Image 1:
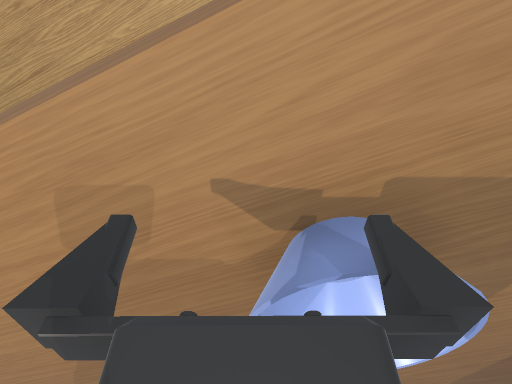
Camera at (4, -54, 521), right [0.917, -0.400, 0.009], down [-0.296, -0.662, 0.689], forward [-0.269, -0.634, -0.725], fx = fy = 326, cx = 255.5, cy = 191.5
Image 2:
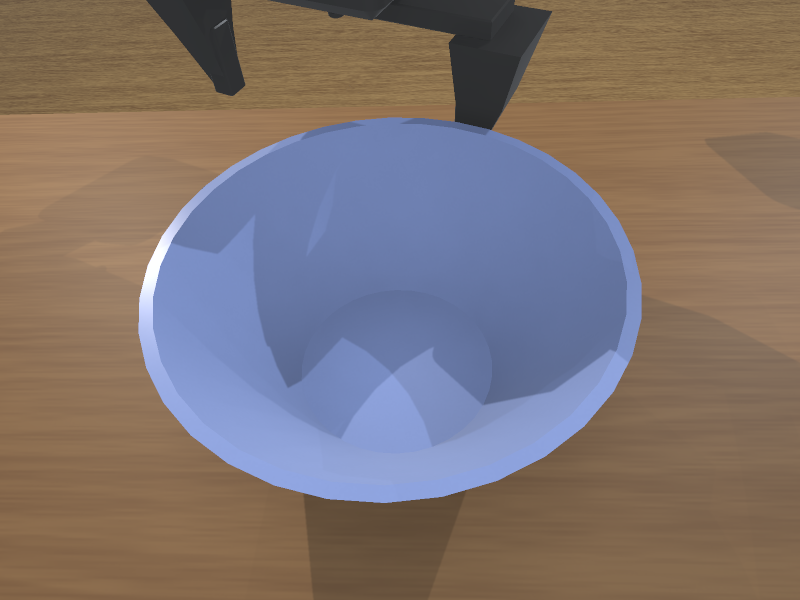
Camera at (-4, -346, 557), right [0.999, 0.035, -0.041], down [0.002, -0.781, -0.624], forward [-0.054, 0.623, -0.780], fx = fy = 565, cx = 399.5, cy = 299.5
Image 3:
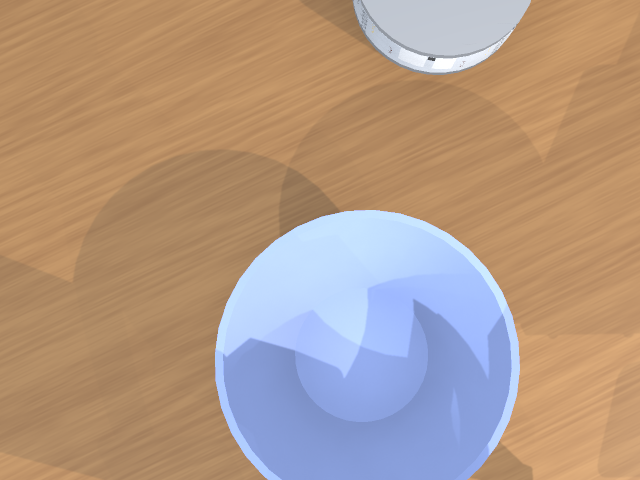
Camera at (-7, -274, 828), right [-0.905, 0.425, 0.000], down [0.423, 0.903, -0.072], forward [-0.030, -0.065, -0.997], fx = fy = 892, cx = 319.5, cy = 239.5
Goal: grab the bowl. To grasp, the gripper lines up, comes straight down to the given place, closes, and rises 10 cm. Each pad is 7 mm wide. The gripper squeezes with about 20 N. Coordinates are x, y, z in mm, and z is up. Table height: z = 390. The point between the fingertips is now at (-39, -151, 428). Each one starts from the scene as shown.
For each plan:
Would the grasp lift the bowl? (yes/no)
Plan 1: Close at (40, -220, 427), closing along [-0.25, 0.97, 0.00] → no
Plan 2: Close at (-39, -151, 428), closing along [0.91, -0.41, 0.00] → no
